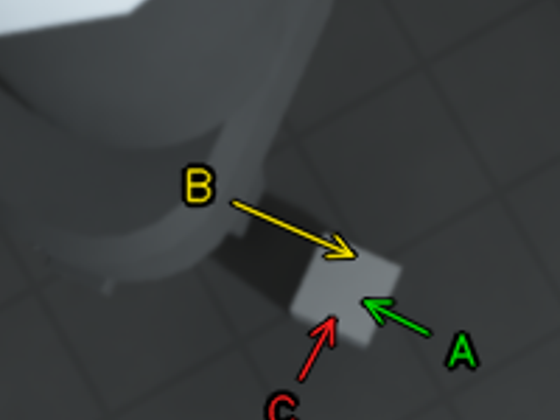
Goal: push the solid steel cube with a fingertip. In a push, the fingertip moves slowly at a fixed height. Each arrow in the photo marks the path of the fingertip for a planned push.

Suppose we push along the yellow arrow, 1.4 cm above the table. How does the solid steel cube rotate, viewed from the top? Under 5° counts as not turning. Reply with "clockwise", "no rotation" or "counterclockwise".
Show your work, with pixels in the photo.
The push goes from [233, 202] to [351, 255].
In the photo, it goes mostly right.
The center of mass is at [345, 293].
The push's line passes above the center of mass.
Pushing right, above the center of mass, turns it clockwise.
Answer: clockwise
